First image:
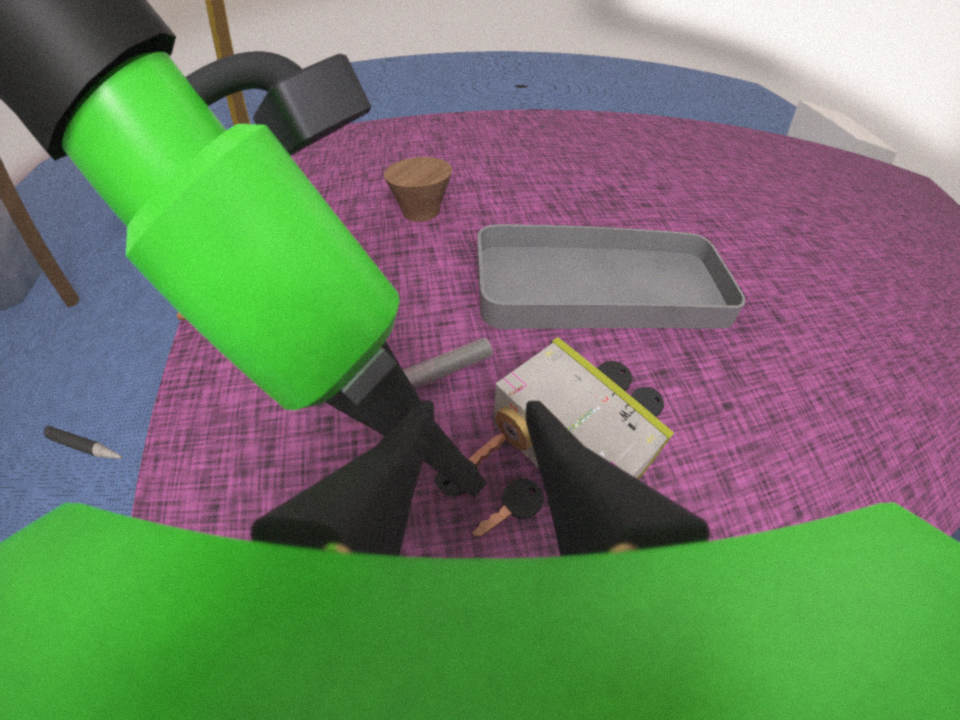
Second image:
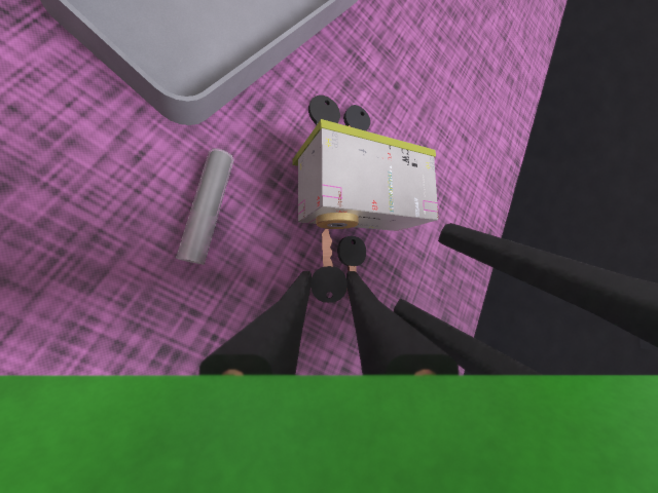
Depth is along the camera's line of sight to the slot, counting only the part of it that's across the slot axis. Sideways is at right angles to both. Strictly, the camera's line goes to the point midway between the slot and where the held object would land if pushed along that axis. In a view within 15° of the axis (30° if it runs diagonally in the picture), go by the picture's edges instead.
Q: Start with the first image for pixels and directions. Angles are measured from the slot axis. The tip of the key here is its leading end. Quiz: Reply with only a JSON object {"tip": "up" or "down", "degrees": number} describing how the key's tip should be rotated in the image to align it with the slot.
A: {"tip": "down", "degrees": 4}
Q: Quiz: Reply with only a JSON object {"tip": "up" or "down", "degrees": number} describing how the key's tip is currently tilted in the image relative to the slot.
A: {"tip": "up", "degrees": 4}
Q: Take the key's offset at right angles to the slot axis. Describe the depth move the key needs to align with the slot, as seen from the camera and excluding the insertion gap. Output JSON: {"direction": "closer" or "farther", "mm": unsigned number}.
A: {"direction": "closer", "mm": 8.8}
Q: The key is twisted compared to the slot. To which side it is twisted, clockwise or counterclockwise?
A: Counterclockwise
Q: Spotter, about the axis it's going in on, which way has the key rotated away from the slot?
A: Counterclockwise
